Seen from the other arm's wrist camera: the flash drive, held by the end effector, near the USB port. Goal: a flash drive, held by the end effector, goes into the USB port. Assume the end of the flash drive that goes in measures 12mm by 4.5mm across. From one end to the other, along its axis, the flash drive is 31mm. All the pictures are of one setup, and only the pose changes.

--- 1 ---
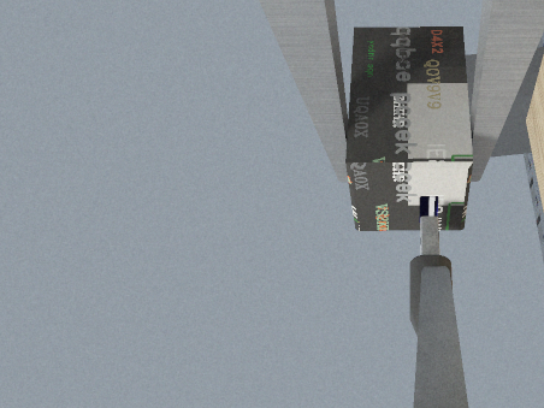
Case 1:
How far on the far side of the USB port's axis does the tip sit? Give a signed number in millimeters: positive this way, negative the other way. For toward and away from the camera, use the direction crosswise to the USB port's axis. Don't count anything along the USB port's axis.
0.0

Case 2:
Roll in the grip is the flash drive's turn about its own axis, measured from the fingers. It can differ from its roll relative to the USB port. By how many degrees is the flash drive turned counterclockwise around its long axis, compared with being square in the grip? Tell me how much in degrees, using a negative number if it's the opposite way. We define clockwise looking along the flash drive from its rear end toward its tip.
0.0

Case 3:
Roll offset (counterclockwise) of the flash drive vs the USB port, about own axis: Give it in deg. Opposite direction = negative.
0.0

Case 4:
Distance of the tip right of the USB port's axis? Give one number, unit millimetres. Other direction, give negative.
0.0
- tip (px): (429, 228)
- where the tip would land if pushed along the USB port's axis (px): (428, 210)
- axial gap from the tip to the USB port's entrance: 6.0 mm

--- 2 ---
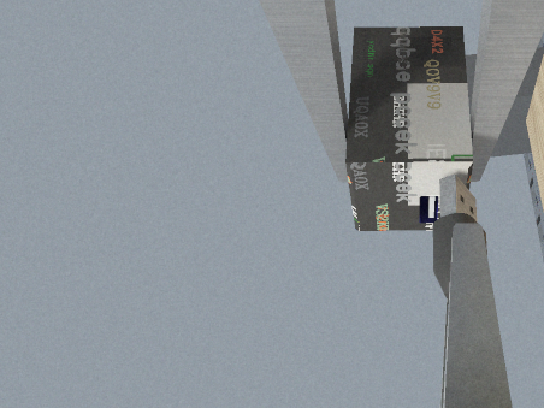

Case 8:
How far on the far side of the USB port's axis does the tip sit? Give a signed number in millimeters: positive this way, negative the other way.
-10.2

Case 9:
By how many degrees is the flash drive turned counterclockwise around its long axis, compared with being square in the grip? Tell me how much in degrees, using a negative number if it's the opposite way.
30.4

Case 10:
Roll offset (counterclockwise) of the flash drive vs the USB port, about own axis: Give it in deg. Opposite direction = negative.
30.4

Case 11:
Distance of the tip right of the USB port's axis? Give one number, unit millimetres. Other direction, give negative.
7.9
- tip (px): (458, 188)
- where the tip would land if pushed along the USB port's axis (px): (457, 185)
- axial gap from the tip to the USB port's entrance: 1.1 mm

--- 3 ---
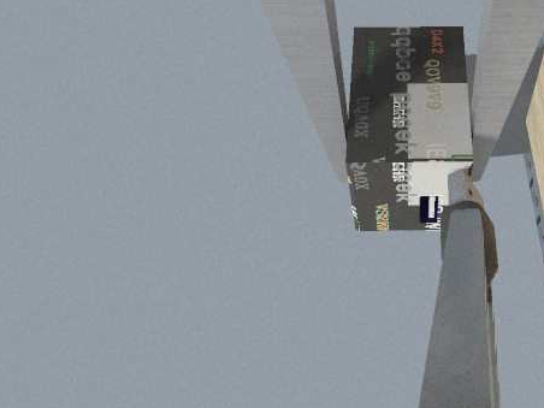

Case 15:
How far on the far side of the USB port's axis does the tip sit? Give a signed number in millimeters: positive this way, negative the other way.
-11.4

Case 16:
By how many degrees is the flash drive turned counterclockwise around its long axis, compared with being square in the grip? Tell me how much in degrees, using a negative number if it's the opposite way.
17.8

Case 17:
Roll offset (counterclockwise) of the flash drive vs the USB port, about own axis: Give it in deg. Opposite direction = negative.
29.0

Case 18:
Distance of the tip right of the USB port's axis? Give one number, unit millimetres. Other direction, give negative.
9.9
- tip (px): (465, 187)
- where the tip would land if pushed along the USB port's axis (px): (465, 181)
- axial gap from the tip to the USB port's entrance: 1.7 mm

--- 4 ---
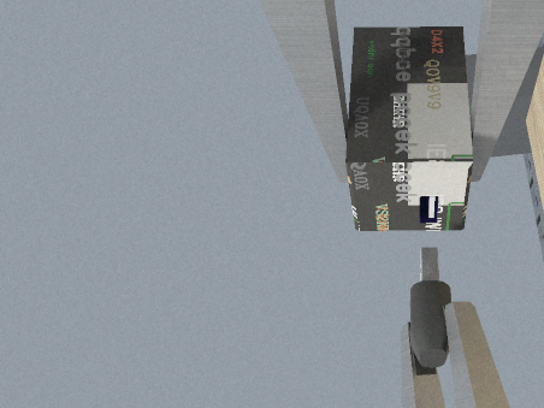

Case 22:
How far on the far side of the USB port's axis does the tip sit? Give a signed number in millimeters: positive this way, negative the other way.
9.7

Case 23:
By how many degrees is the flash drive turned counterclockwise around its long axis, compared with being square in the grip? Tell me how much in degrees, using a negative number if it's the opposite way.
32.6

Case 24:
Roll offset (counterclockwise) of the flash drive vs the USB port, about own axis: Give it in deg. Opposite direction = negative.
-0.7

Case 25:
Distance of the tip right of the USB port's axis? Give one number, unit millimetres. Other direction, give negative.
-0.4
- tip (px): (428, 260)
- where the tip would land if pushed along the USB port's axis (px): (427, 229)
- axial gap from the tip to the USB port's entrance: 10.2 mm
